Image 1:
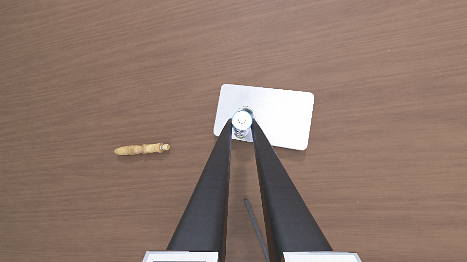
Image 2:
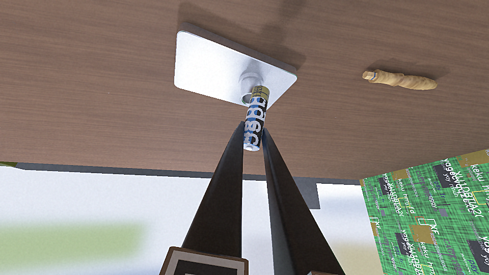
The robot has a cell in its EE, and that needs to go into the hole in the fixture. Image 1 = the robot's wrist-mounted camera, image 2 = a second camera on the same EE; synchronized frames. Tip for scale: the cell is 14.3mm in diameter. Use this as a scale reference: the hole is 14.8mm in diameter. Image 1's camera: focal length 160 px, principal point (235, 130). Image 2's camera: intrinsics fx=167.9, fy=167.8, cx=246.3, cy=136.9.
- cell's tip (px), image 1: (240, 131)
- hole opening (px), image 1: (245, 115)
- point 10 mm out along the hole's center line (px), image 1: (243, 113)
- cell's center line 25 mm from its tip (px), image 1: (241, 127)
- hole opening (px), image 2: (250, 100)
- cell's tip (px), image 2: (261, 91)
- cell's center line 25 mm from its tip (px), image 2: (255, 117)
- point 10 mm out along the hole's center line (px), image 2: (250, 109)
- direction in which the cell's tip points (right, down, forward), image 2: [0.20, -0.90, 0.38]
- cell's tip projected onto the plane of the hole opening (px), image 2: (261, 89)
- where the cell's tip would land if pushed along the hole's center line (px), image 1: (241, 131)
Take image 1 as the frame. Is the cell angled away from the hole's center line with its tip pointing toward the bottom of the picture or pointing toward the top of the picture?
down
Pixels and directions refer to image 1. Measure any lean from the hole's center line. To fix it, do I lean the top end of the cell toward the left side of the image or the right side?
Left side
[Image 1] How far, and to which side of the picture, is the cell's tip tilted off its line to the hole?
10° to the left
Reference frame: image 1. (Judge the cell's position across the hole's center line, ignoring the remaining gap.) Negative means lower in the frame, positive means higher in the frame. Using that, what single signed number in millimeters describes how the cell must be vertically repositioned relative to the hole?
+16.3 mm
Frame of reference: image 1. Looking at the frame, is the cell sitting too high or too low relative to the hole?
Too low
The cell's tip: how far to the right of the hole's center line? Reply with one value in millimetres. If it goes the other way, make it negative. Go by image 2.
+8.9
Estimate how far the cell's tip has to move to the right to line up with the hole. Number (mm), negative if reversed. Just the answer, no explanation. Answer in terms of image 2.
-8.9
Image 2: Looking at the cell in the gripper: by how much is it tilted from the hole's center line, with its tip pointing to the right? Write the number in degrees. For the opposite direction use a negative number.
+11
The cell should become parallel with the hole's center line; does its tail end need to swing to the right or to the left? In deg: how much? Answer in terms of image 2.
11 deg right
